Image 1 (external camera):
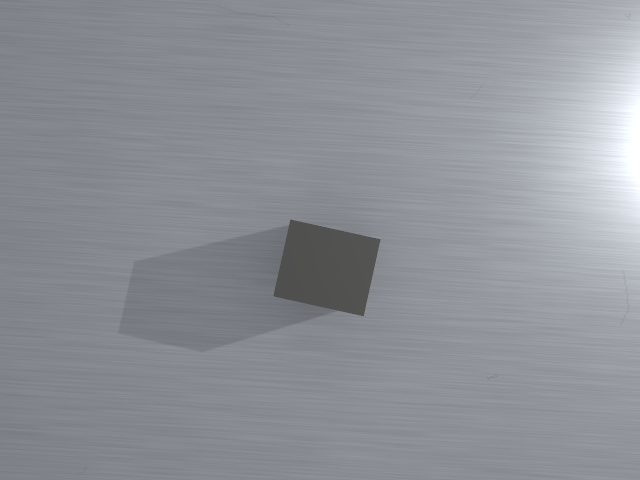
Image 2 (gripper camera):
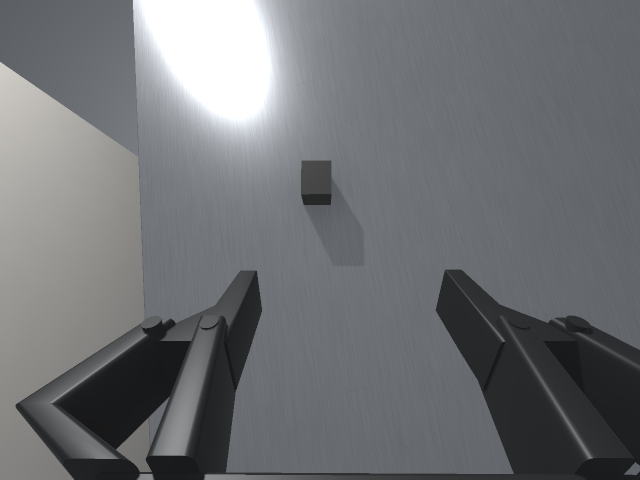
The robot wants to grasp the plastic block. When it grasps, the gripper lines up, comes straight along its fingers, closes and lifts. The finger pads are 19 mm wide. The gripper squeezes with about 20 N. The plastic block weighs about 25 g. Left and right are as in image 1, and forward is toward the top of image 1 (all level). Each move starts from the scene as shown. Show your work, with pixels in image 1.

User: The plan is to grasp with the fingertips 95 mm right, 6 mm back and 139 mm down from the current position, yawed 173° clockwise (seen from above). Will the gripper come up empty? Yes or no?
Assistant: Open fingertips: (308, 357) and (324, 179)
Their height above the table: 12 mm
Way in: clear.
The fingers overlap it by 29 mm from their tips.
Width at the pads: 29 mm
Once gripped, the pads press on it head-on.
Weight: about 25 g
Center of mass: (326, 265)
The pads can hold that.
Answer: No

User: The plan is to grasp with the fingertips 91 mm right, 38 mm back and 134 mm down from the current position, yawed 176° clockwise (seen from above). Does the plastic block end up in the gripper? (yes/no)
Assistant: Open fingertips: (292, 442) and (318, 261)
Their height above the table: 16 mm
Way in: a finger hits the plastic block at (376, 253).
Answer: no

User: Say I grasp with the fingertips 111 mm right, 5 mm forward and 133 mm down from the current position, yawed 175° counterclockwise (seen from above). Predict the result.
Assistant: Open fingertips: (330, 325) and (385, 150)
Their height above the table: 18 mm
Way in: clear.
The fingers overlap it by 17 mm from their tips.
Width at the pads: 28 mm
Once gripped, the pads press on it head-on.
Weight: about 25 g
Center of mass: (326, 265)
The pads can hold that.
Answer: It's held firmly, and lifts cleanly.
